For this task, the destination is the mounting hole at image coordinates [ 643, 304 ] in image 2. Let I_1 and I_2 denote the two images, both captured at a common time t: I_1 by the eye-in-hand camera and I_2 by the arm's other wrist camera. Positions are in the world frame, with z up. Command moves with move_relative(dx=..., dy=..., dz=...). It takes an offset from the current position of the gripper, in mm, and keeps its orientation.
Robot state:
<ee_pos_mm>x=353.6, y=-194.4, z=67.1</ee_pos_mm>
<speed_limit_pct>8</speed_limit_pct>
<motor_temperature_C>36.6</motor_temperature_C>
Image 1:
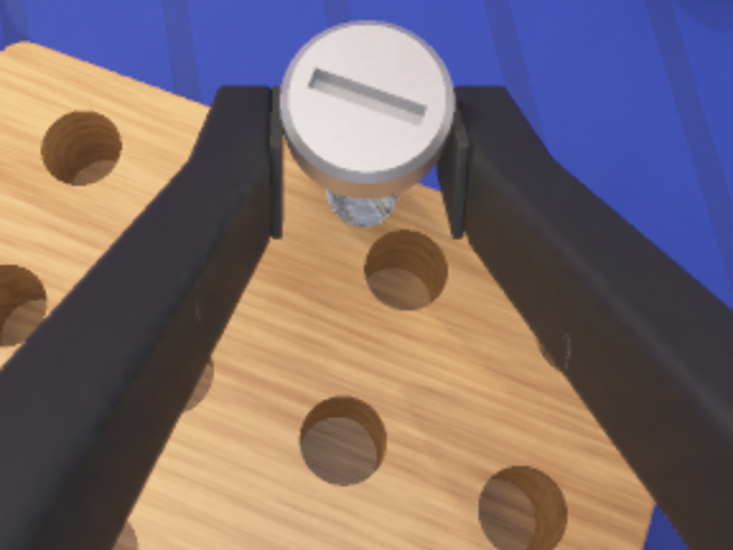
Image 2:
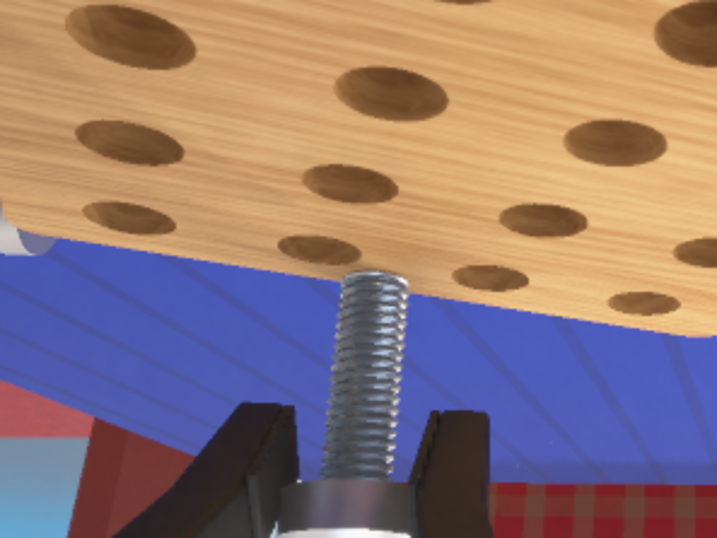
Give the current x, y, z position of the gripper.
x=353.6, y=-194.4, z=67.1
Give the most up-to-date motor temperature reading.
36.6 C
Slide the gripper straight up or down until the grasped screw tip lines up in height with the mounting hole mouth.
move_relative(dx=0.0, dy=0.0, dz=-0.4)
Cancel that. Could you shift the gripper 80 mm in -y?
move_relative(dx=0.0, dy=-80.0, dz=0.0)
